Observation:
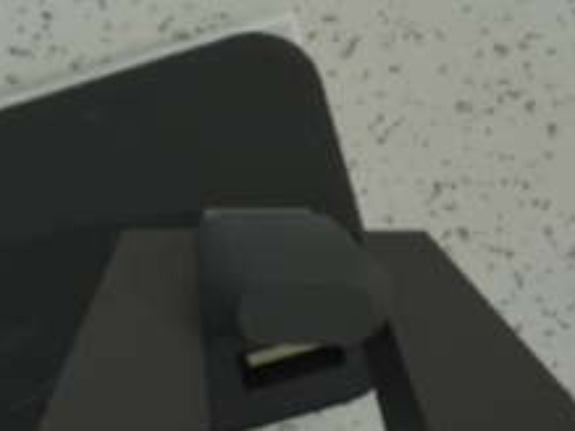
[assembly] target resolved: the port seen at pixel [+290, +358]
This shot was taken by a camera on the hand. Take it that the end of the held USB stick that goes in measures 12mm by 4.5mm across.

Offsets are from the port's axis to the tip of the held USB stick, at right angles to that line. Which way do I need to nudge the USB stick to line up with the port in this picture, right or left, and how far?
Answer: Right, 4.6 mm
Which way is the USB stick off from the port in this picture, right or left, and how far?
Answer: Left, 4.6 mm
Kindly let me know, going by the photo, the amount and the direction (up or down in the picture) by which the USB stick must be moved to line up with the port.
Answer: Down, 16.4 mm
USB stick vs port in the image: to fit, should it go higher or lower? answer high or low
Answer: low
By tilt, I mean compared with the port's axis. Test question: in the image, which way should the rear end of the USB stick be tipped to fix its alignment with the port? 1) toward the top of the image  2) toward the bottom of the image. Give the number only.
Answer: 2
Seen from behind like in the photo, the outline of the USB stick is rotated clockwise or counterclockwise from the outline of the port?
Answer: clockwise
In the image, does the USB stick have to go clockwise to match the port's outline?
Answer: No.
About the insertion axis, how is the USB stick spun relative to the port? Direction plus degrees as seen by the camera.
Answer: CW 17°
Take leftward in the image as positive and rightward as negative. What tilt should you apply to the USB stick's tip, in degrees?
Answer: -2°
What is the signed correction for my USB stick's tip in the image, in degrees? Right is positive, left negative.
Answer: 2°
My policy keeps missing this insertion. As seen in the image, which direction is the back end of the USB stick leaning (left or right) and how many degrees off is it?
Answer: Right, 2 degrees
